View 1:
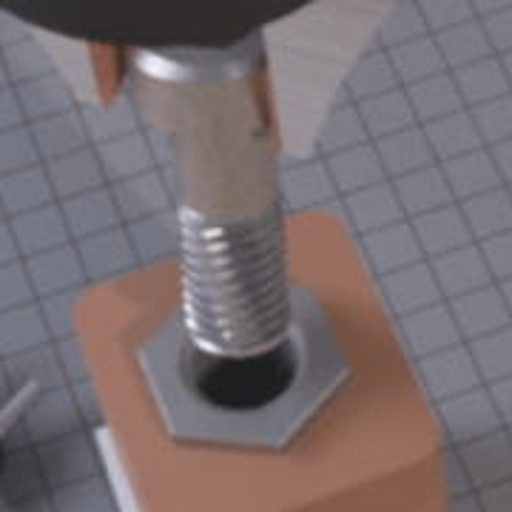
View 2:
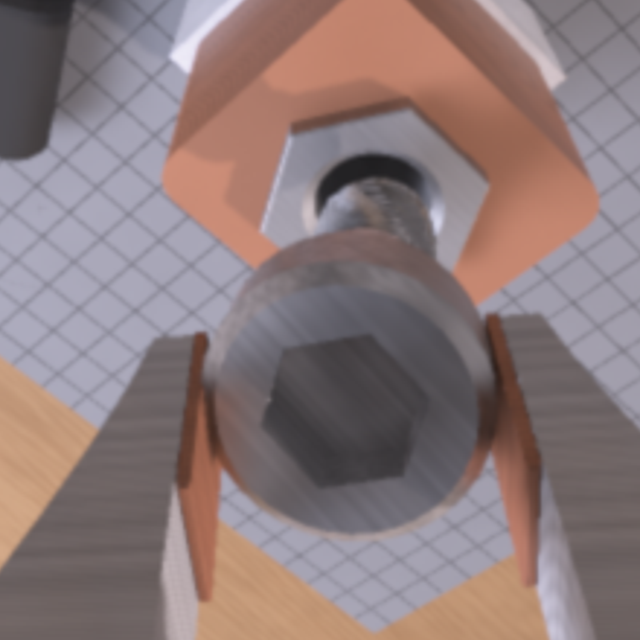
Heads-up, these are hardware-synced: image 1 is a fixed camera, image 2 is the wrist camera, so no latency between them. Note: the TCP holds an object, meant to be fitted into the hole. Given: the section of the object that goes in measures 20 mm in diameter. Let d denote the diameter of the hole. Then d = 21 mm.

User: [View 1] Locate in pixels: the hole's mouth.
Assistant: (243, 358)
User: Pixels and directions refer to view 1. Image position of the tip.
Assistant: (240, 326)
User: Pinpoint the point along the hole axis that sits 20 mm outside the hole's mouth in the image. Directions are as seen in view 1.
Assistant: (230, 303)
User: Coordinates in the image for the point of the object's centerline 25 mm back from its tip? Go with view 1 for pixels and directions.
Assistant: (230, 221)
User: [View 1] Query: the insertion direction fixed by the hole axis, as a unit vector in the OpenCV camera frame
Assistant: [-0.01, 0.53, 0.85]
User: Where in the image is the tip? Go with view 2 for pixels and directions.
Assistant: (376, 234)
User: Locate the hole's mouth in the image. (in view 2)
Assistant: (373, 210)
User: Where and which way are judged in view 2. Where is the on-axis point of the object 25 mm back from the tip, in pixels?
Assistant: (368, 280)
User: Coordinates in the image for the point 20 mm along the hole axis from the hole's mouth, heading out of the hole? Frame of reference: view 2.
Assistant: (378, 277)
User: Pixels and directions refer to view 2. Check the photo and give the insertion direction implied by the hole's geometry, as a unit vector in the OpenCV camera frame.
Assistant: [0.05, -0.46, 0.89]
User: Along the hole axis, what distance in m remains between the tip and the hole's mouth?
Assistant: 0.0097 m
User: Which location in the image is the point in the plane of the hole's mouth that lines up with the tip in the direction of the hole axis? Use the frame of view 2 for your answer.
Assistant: (374, 203)
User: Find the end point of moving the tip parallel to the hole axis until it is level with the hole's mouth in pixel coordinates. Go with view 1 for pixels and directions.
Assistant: (246, 353)
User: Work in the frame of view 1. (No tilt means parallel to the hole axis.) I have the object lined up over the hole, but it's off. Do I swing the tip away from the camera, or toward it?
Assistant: Away from the camera.
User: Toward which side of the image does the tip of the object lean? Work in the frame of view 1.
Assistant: Left
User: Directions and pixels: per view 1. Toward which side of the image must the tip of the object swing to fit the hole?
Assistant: Right
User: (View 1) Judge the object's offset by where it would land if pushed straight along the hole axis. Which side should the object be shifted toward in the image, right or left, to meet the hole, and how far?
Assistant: Left, 0.9 mm
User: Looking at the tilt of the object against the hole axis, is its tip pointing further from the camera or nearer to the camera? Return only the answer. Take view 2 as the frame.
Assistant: Further
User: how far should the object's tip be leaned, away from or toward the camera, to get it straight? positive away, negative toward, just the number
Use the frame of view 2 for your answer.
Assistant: -19°
